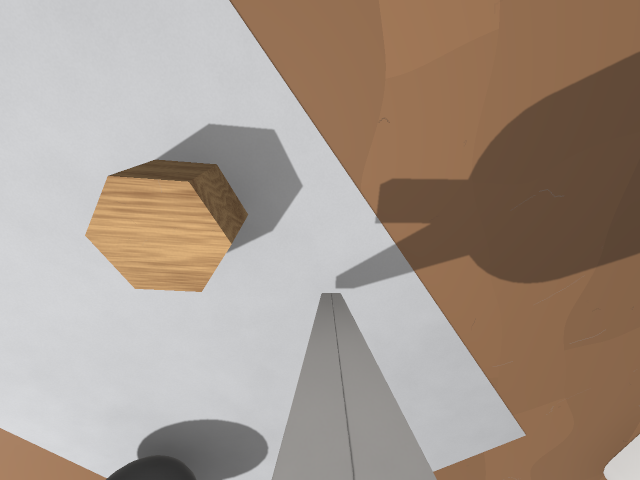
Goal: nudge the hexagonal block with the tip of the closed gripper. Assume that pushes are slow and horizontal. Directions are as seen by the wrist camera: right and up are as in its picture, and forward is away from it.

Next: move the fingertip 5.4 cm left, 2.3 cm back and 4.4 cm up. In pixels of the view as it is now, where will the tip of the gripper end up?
(185, 190)

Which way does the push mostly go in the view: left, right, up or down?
left

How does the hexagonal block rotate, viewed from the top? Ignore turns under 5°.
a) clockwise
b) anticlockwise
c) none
b

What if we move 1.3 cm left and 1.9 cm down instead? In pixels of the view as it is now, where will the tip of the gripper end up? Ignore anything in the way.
(302, 340)
